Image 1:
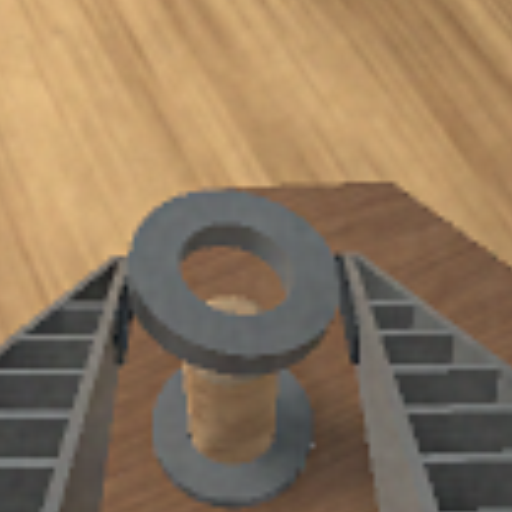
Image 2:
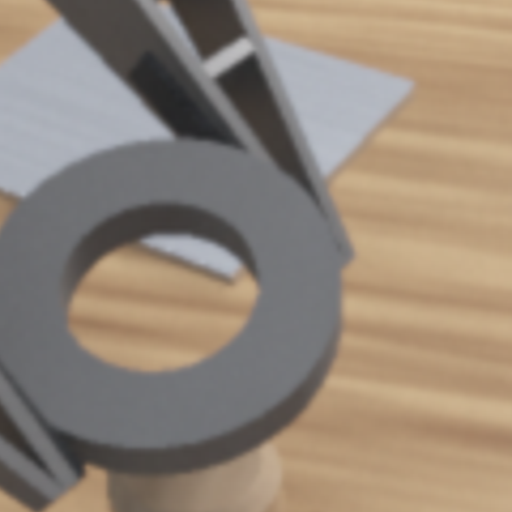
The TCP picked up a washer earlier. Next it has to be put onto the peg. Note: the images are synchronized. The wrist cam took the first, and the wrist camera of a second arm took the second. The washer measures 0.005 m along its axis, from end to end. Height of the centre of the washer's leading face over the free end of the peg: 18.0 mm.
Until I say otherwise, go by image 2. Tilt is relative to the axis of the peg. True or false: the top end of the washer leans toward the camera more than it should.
True

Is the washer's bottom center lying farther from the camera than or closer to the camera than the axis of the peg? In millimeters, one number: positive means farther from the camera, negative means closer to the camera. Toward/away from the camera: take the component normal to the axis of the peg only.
0.9
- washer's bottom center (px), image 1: (229, 290)
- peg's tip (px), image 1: (230, 335)
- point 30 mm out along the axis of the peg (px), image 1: (228, 241)
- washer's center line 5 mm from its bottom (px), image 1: (236, 269)
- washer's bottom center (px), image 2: (164, 316)
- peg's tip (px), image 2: (191, 461)
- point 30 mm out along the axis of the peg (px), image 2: (164, 217)
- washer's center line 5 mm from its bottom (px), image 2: (158, 285)
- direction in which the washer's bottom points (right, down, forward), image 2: [0.06, 0.60, 0.79]
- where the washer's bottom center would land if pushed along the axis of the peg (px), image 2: (181, 455)
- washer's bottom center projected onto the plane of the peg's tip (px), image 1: (230, 342)
